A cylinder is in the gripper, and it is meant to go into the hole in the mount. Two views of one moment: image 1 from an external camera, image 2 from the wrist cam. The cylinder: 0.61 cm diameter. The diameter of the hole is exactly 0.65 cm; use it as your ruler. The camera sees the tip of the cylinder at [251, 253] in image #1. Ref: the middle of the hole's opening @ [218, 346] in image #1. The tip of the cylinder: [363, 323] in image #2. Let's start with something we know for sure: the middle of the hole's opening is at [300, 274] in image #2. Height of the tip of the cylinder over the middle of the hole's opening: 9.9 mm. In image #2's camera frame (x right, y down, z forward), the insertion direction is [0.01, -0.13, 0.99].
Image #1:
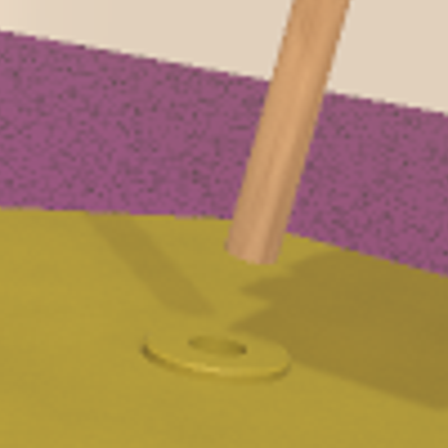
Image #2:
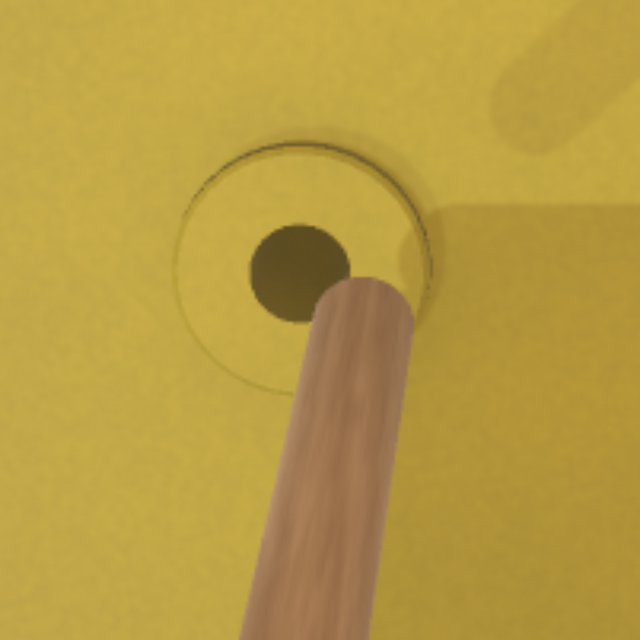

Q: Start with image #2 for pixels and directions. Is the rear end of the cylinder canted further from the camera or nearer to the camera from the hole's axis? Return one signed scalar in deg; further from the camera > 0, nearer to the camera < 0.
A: 6.3
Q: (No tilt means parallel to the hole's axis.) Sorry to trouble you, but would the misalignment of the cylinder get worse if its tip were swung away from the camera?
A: No
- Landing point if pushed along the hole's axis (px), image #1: [236, 337]
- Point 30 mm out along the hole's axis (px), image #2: [248, 439]
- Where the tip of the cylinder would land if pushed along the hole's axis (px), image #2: [374, 275]
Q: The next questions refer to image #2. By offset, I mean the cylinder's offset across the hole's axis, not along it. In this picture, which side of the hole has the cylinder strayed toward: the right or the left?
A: It has strayed toward the right.
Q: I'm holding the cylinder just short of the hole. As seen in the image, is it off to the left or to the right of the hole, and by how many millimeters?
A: To the right, 4.6 mm
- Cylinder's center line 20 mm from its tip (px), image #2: [334, 479]
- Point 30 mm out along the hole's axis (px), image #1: [262, 85]
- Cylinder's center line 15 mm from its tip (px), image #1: [285, 128]
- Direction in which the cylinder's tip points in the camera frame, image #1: [-0.28, 0.95, 0.16]
